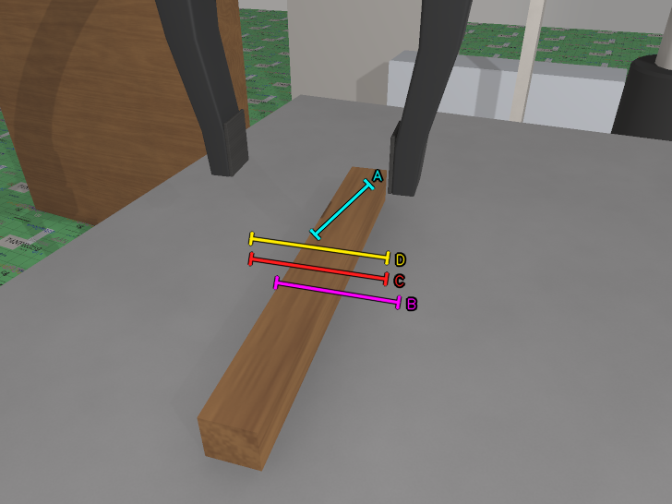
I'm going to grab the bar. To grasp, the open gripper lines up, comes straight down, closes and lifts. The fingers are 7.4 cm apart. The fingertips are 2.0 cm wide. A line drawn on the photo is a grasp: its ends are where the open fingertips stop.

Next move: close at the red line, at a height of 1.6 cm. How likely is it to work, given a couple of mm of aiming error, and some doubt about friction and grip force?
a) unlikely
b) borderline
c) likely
c
